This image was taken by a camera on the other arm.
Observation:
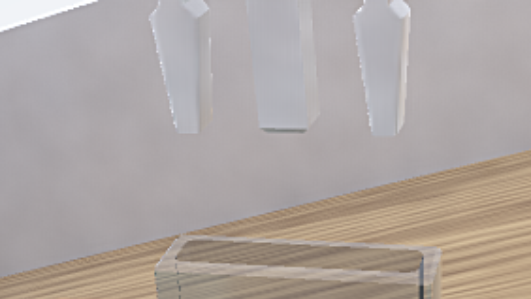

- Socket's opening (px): [299, 255]
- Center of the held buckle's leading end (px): [290, 127]
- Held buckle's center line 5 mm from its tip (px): [284, 63]
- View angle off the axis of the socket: 67°
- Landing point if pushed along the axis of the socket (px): [298, 255]
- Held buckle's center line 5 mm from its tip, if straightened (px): [286, 64]
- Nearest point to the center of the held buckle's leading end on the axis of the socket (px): [291, 127]
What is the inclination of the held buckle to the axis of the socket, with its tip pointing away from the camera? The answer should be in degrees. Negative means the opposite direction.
-1
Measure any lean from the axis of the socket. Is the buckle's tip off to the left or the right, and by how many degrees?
The right, 2°
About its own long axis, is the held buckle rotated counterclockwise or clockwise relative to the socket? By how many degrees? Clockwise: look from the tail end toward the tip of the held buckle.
Clockwise, 2°
